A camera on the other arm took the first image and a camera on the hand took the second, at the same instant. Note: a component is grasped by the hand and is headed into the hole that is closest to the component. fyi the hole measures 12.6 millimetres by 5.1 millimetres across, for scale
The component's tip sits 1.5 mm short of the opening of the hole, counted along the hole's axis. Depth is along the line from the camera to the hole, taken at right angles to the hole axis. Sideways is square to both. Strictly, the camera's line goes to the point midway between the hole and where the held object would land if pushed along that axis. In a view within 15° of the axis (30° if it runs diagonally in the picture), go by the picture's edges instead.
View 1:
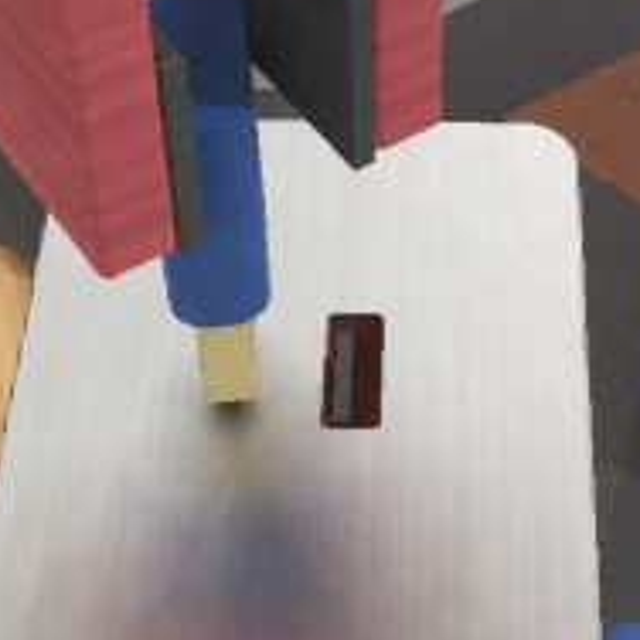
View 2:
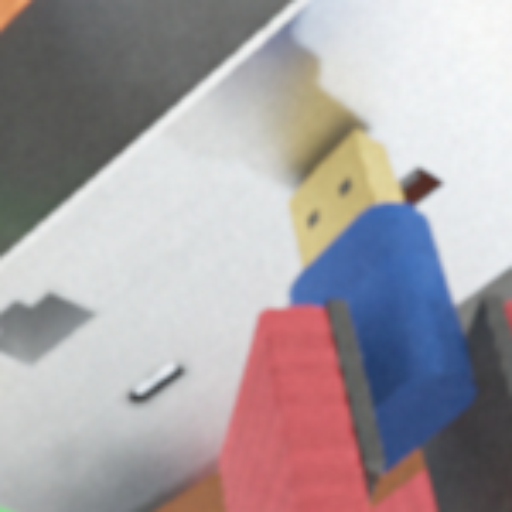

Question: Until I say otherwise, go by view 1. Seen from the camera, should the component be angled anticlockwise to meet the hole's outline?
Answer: No

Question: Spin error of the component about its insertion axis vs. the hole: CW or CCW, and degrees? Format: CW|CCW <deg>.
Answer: CCW 7

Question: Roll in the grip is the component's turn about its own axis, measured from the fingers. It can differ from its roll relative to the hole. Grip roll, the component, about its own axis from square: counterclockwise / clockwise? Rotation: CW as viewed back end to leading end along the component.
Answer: Clockwise

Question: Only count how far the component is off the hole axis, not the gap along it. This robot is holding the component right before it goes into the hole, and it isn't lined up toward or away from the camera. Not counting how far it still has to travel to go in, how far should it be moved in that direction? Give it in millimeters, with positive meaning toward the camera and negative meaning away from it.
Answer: +2 mm
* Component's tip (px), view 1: [230, 348]
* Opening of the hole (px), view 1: [353, 369]
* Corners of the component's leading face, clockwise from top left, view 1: [201, 299], [253, 294], [259, 400], [206, 405]
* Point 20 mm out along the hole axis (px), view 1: [347, 210]
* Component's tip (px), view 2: [335, 172]
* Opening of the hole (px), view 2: [391, 206]
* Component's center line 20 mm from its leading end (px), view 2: [372, 317]
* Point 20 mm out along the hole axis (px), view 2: [429, 350]
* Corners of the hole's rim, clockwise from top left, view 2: [334, 229], [418, 163], [448, 182], [365, 246]
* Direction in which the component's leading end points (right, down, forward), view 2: [0.01, -0.67, 0.74]
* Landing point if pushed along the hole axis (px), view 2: [333, 161]
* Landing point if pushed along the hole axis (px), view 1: [231, 359]
